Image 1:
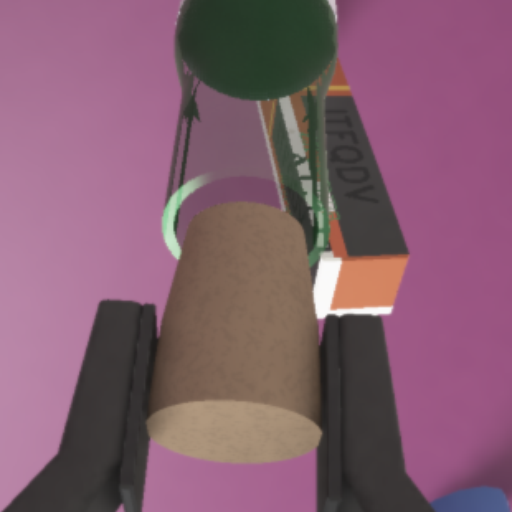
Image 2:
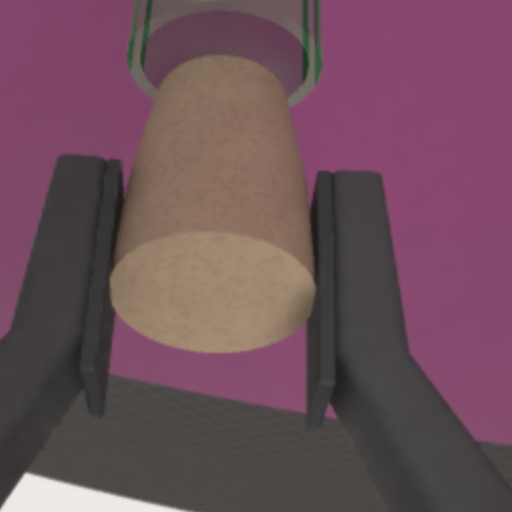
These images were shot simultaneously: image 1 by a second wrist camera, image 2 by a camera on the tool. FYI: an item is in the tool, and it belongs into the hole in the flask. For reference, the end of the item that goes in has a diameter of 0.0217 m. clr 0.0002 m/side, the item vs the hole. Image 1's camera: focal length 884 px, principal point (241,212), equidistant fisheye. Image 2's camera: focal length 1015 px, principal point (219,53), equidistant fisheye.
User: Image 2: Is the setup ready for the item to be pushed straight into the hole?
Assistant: Not yet. Tilt the item's back end 11 degrees away from the camera, pivoting on its leading end. Move the item 3 mm toward the camera. Then slide it straight in.
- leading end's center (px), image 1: (245,236)
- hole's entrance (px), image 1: (245,230)
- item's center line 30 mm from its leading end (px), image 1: (233,428)
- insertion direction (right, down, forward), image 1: [0.04, -0.69, 0.72]
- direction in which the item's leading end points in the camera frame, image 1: [0.05, -0.82, 0.57]
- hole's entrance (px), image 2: (224,65)
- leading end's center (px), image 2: (221,104)
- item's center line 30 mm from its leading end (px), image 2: (212,290)
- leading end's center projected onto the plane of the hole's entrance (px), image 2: (223,79)
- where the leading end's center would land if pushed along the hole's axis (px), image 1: (246,216)
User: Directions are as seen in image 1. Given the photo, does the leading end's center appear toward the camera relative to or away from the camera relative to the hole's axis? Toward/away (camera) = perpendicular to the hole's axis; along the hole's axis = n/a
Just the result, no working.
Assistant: toward
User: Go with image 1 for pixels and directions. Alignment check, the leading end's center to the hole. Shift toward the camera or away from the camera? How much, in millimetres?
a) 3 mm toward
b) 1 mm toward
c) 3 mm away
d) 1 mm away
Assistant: c
